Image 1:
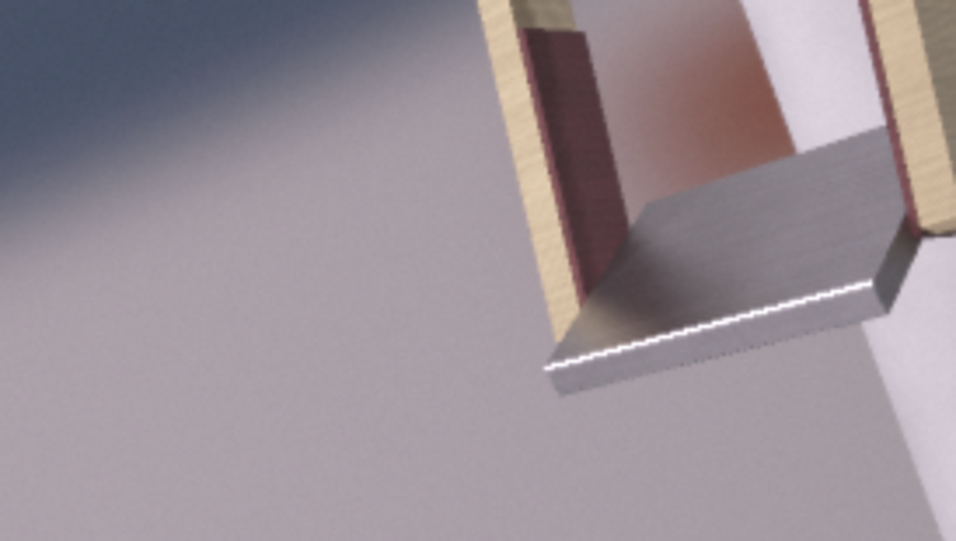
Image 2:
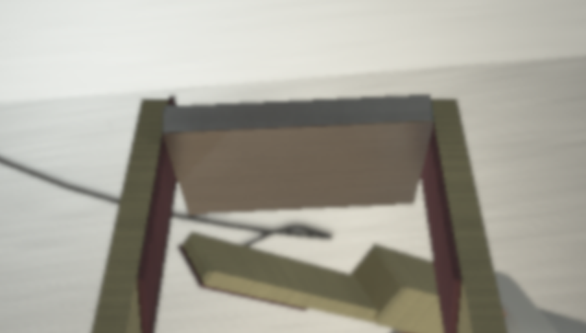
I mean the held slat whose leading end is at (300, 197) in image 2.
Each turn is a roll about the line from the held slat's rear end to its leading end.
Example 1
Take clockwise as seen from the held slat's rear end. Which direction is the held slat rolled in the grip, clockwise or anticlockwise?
Anticlockwise
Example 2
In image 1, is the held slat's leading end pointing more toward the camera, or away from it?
Toward
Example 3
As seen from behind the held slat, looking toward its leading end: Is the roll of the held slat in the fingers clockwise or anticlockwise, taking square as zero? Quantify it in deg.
Anticlockwise, 2°
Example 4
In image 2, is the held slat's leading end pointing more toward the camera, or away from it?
Away
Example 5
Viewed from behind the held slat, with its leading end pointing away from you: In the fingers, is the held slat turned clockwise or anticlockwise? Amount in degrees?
Anticlockwise, 2°
